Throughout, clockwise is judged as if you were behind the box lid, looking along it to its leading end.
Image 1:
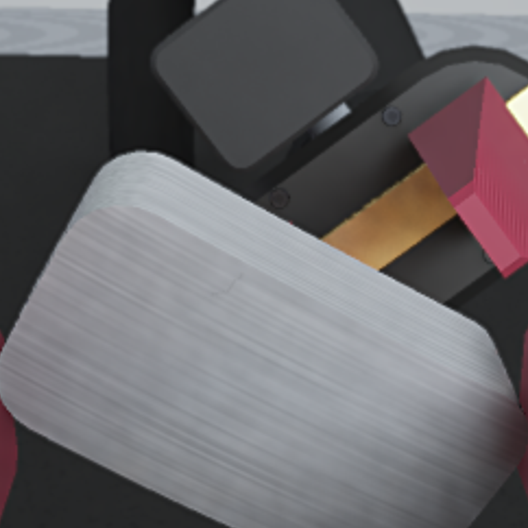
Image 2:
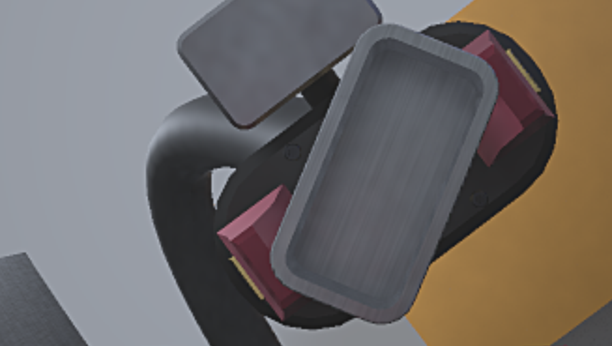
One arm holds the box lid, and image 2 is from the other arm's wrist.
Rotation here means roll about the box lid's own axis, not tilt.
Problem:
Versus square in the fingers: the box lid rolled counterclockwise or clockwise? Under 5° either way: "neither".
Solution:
Clockwise
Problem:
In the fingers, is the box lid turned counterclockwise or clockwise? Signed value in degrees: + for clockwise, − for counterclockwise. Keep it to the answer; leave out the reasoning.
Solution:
+31
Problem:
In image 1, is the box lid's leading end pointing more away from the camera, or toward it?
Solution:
Away
